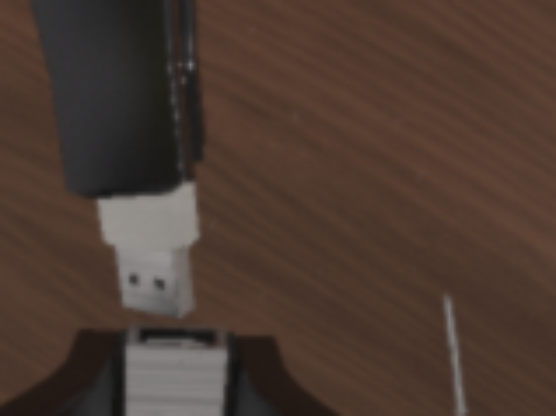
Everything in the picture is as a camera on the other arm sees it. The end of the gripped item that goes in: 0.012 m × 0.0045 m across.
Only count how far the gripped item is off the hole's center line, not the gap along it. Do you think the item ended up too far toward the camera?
No
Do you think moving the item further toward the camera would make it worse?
No
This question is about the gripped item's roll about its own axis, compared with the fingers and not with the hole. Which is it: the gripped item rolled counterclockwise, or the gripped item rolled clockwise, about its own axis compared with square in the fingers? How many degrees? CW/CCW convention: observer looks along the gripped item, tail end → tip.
Clockwise, 28.4°
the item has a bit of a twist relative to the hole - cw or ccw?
cw
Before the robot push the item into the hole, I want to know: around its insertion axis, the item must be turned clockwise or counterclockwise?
Counterclockwise
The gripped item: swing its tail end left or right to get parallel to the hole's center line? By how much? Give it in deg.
Right, 7.5°
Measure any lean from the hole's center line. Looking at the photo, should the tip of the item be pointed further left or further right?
It should be pointed further left.
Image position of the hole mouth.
(176, 336)
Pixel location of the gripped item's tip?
(158, 308)
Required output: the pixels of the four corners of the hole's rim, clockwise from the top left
(140, 327), (214, 330), (214, 345), (138, 342)
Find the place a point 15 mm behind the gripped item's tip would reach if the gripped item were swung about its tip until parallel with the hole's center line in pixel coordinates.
(160, 225)
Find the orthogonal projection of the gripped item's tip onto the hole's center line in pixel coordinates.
(177, 316)
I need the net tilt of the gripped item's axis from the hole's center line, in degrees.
8.0°
